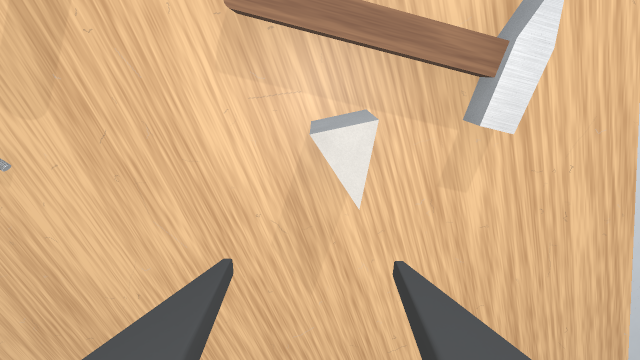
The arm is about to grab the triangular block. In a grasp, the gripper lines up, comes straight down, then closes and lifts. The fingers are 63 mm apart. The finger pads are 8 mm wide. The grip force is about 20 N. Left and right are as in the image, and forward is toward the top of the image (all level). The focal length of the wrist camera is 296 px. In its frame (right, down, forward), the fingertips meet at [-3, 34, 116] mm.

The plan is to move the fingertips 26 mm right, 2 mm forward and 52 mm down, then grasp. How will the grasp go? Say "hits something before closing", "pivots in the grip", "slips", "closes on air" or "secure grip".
closes on air

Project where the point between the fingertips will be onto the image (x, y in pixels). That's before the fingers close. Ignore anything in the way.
[362, 204]

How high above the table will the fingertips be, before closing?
45 mm

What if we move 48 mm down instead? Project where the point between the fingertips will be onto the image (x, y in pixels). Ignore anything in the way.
[314, 211]

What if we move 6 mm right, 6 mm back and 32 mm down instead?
[325, 237]

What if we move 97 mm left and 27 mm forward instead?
[42, 205]

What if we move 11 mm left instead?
[285, 267]

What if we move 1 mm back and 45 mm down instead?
[314, 215]

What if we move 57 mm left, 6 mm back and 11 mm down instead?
[181, 262]

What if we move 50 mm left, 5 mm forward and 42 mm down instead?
[218, 207]
